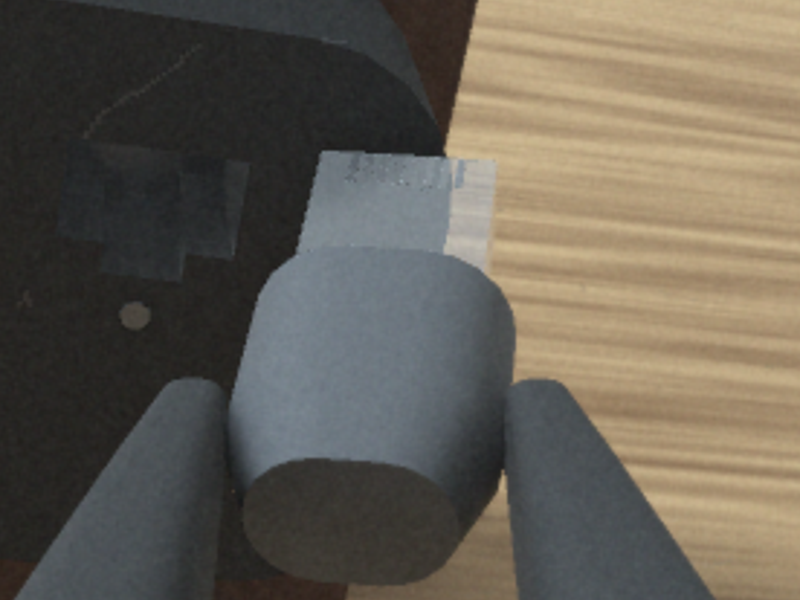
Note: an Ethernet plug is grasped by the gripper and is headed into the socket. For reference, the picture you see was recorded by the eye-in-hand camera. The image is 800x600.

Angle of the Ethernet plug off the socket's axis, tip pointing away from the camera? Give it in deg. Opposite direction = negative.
-7.1

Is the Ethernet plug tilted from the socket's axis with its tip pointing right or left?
Right

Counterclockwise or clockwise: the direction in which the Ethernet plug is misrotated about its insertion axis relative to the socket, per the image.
counterclockwise

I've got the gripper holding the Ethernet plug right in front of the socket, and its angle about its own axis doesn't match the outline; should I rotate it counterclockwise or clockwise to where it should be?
Rotate it 10.8° clockwise.
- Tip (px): [409, 196]
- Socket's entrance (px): [152, 199]
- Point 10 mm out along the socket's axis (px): [155, 260]
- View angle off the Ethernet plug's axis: 31.8 degrees
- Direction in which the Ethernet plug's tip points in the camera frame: [0.11, -0.63, 0.77]
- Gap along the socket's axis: 2.7 mm
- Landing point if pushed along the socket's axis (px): [404, 181]
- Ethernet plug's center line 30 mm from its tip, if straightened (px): [476, 406]
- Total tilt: 15.3 degrees
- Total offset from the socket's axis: 17.1 mm
